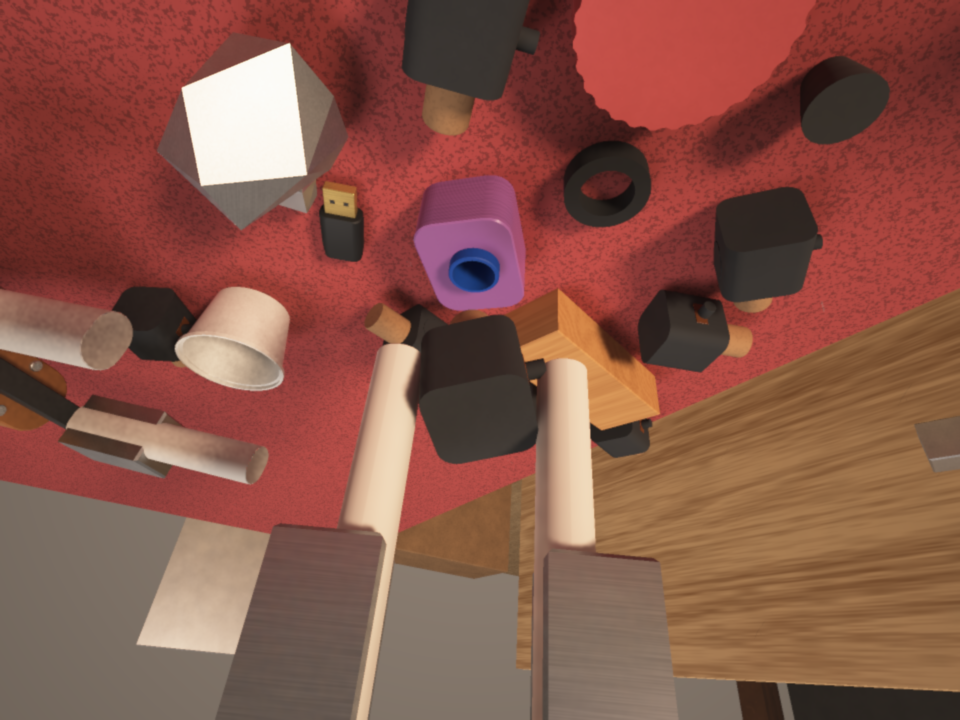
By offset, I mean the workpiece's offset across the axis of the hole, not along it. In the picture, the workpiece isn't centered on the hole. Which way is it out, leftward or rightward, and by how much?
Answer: Rightward, 1 mm
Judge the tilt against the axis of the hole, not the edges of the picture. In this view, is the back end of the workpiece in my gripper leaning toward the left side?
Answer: No
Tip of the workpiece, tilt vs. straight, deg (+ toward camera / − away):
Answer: -20°
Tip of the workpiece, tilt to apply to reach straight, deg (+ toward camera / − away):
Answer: 20°
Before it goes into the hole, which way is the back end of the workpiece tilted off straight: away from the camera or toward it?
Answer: The back end is tilted 20° toward the camera.
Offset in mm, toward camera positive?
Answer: 10 mm
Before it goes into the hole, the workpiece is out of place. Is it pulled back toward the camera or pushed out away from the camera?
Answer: Pulled back
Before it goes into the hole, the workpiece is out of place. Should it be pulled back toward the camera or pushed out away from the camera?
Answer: Pushed out
